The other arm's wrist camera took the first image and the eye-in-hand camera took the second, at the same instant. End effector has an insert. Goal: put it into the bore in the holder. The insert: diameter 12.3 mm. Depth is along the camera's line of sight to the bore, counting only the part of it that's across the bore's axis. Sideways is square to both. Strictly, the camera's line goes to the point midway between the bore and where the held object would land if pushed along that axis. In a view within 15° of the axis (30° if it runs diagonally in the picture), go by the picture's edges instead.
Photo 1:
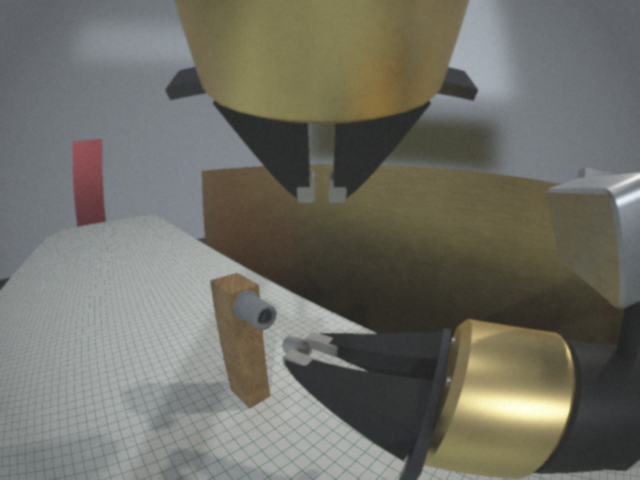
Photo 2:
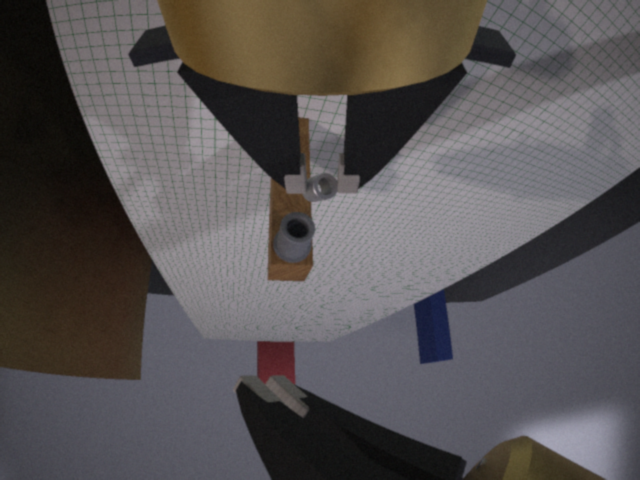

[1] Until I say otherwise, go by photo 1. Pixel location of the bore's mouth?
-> (266, 317)
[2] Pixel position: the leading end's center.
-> (290, 345)
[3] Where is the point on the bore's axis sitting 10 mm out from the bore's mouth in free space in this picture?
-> (275, 323)
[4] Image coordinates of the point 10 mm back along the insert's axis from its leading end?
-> (298, 347)
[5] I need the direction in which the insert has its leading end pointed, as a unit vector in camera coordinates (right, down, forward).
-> [-0.55, 0.23, 0.80]
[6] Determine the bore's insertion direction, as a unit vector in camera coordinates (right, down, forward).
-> [-0.75, -0.18, 0.64]
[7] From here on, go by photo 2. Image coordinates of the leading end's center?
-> (313, 189)
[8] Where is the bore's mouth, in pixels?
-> (298, 226)
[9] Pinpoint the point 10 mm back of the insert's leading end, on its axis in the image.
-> (320, 187)
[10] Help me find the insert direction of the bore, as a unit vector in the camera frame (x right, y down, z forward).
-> [-0.21, 0.41, 0.89]
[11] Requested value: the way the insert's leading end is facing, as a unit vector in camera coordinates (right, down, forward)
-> [-0.37, -0.04, 0.93]
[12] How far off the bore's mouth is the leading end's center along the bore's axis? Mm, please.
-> 29 mm
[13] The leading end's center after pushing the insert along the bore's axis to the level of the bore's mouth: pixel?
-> (303, 217)
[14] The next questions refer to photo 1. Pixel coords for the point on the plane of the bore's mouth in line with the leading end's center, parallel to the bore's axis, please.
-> (263, 327)
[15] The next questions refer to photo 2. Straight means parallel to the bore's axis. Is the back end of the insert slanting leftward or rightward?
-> It slants rightward.
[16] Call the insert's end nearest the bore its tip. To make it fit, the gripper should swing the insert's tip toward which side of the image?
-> Right
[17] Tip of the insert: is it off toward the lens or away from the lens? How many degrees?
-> Away from the lens, 22.4°
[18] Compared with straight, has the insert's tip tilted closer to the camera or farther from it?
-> Farther from the camera.
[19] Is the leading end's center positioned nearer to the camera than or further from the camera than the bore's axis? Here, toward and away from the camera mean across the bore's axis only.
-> Further
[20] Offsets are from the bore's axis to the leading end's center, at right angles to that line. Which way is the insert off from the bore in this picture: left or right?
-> right
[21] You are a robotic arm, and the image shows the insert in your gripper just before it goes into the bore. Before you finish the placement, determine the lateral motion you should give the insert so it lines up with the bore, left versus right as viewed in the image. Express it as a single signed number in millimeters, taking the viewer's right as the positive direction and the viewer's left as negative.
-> -1 mm
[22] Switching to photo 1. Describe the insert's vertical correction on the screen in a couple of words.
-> Move it up
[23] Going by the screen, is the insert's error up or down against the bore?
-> The error is down on the screen.
